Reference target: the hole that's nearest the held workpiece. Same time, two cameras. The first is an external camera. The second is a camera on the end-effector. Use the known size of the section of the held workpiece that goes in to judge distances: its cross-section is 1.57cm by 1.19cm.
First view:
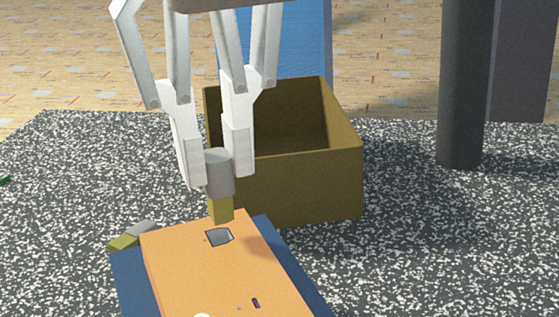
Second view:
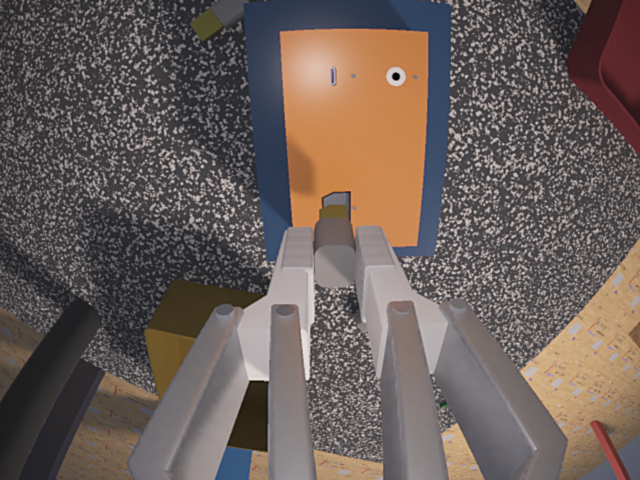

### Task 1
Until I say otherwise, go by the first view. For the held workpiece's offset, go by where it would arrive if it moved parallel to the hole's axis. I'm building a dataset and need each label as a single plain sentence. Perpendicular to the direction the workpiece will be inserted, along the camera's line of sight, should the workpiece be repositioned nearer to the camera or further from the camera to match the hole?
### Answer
It should be repositioned nearer to the camera.
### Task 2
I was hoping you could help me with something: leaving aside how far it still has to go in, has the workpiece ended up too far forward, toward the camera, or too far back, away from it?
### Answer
back
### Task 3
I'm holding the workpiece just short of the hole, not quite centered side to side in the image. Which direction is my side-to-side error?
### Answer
Rightward.
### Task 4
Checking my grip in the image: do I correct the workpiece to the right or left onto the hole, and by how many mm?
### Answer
Left, 2.4 mm
